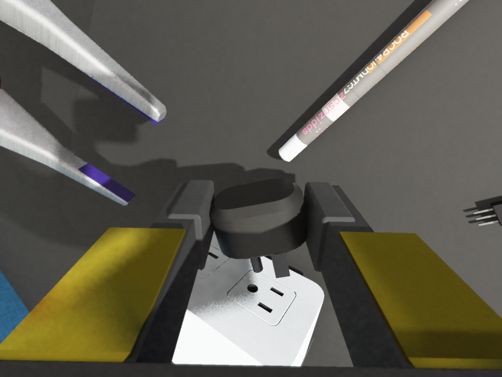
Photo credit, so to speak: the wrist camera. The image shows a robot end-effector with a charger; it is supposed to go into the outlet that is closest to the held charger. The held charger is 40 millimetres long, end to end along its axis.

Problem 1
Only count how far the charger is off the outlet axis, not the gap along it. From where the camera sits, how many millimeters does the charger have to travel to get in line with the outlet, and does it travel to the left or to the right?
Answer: 1 mm, to the left
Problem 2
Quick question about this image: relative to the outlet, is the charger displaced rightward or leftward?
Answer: It's displaced rightward.
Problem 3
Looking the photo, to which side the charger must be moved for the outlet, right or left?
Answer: Left
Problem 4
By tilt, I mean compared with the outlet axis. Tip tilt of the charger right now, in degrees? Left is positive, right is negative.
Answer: -19°
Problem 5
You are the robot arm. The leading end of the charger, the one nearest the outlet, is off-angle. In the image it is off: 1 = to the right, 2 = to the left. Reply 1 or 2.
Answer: 1
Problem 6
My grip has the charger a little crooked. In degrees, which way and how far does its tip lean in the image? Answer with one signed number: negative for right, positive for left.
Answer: -19°
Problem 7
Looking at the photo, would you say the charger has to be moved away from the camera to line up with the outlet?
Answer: Yes
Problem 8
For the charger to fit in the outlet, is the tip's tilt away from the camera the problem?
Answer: Yes
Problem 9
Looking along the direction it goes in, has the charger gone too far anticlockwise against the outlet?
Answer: Yes
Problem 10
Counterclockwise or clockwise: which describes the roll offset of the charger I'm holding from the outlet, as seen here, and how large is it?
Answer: Counterclockwise, 32°.
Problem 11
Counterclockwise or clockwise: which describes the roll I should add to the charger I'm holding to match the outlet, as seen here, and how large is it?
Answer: Clockwise, 32°.
